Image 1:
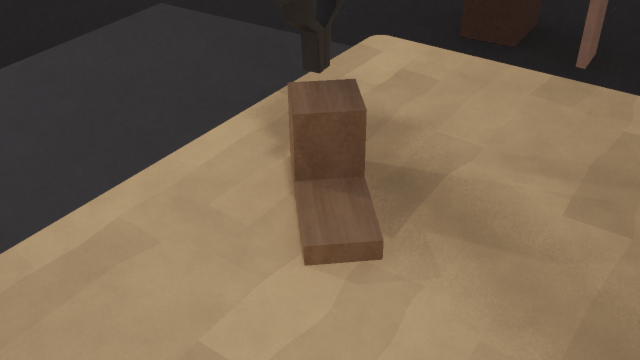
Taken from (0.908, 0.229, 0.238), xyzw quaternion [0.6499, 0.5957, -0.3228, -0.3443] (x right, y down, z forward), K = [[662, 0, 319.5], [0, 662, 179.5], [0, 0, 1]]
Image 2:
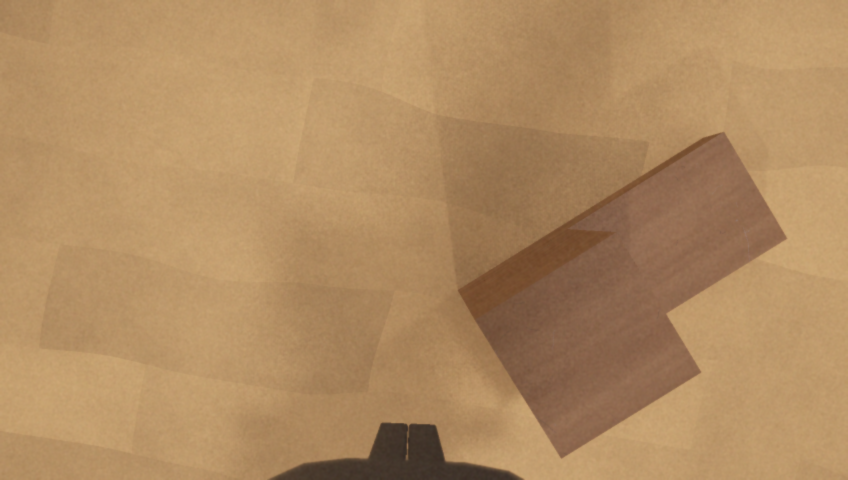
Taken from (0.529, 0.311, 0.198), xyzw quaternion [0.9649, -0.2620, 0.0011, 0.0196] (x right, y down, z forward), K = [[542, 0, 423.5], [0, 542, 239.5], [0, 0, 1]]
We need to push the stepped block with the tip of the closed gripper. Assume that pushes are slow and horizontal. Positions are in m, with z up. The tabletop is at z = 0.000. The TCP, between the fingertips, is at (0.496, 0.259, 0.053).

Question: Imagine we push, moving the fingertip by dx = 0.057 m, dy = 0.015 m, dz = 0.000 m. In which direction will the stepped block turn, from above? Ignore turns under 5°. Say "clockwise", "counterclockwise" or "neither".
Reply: clockwise
